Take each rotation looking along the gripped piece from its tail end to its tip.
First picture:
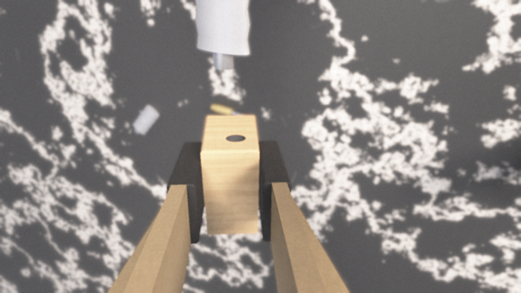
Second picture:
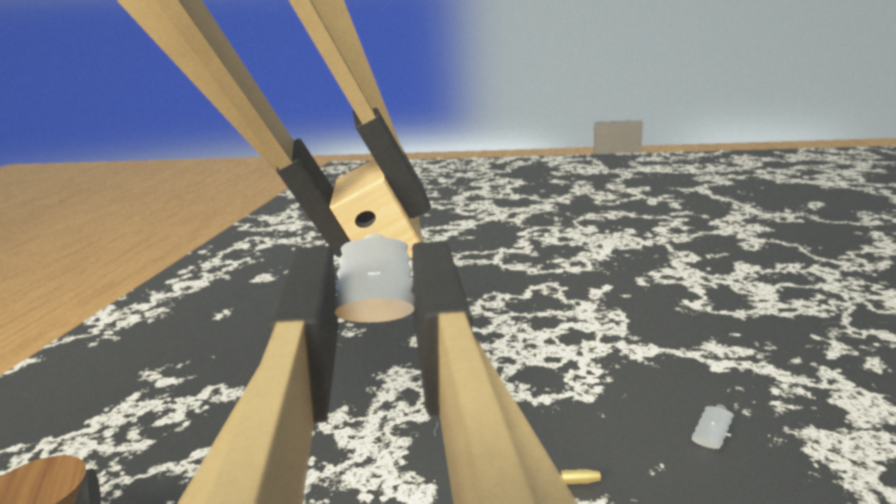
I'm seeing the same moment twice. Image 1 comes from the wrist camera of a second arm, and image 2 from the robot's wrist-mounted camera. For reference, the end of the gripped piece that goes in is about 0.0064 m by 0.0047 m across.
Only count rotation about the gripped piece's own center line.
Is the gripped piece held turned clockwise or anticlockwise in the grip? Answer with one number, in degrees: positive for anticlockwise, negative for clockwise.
0
